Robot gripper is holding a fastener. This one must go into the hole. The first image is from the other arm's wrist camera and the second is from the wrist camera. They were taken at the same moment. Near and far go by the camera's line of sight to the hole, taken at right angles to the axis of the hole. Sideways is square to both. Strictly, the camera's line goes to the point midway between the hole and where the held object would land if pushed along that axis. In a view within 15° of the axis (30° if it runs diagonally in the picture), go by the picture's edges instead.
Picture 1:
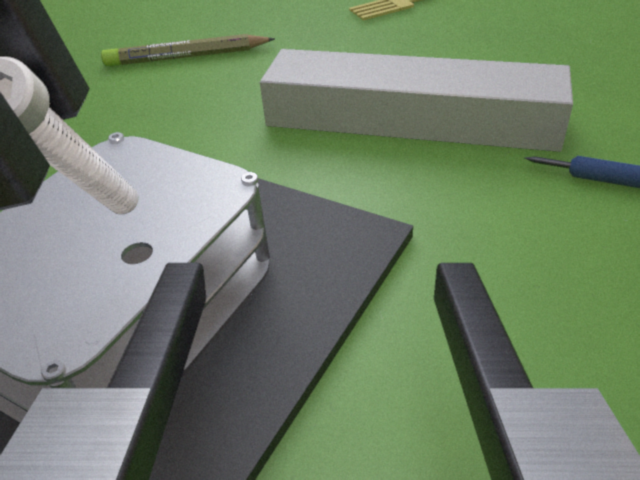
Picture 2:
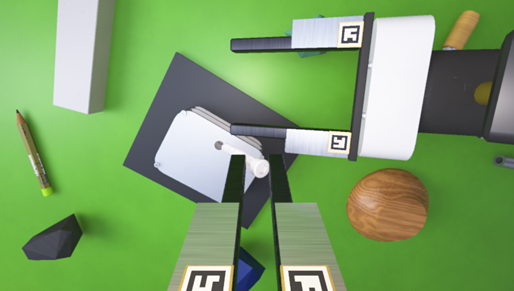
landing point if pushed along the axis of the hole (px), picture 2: (229,139)
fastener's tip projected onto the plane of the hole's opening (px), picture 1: (151,277)
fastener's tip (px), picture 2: (225,147)
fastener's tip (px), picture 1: (123,199)
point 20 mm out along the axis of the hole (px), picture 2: (215,151)
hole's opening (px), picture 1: (137,253)
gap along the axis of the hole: 27.2 mm
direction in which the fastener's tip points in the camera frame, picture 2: [-0.54, -0.25, 0.80]

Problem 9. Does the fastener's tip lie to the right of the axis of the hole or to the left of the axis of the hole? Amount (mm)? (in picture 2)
6.1 mm right

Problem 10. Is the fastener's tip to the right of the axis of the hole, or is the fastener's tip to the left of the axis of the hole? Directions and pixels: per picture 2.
right
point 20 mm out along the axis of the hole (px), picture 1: (117,198)
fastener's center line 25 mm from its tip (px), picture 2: (240,156)

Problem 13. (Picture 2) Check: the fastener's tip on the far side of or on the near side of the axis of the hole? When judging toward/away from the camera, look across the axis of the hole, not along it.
near side

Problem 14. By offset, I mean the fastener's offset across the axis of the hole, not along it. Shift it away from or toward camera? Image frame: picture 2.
Away
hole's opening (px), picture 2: (219,145)
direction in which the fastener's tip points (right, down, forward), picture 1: [0.06, 0.25, 0.97]
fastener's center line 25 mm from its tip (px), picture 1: (77,161)

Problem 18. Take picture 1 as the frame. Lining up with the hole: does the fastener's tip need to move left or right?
left

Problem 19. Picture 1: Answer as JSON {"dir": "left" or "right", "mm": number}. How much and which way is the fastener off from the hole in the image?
{"dir": "right", "mm": 1.3}
